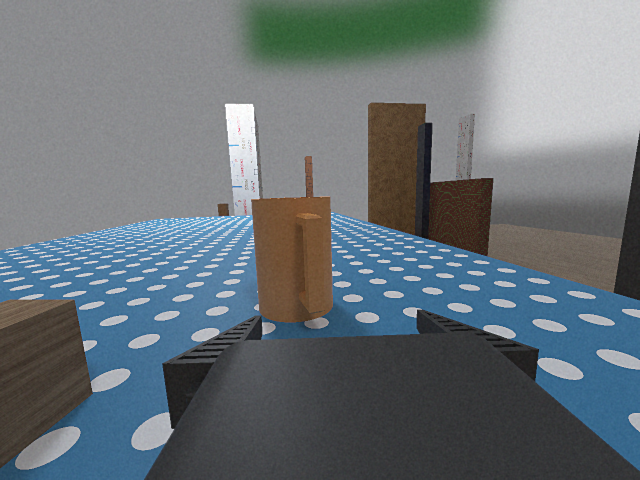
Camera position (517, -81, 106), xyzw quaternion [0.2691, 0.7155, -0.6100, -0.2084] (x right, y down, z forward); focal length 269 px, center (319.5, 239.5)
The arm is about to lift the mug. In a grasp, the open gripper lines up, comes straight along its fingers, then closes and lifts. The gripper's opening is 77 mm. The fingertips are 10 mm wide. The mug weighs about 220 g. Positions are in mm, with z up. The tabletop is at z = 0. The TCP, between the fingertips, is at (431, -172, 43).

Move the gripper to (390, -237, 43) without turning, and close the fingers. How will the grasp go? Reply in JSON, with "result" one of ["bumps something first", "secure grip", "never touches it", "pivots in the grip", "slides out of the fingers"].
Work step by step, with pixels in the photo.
Open fingertips: (270, 276) and (369, 273)
Their height above the table: 43 mm
Way in: clear.
The fingers overlap it by 16 mm from their tips.
Width at the pads: 13 mm
Once gripped, the pads press on it head-on.
Weight: about 220 g
Center of mass: (296, 261)
The pads can hold that.
Answer: {"result": "secure grip"}

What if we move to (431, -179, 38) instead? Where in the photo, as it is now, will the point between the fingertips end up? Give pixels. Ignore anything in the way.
(330, 324)

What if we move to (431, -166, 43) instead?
(347, 325)

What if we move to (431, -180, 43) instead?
(328, 316)

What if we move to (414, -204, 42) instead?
(324, 296)

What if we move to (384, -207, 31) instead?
(353, 298)

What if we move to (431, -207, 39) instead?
(298, 307)

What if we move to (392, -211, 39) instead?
(341, 290)

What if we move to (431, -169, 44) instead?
(343, 321)
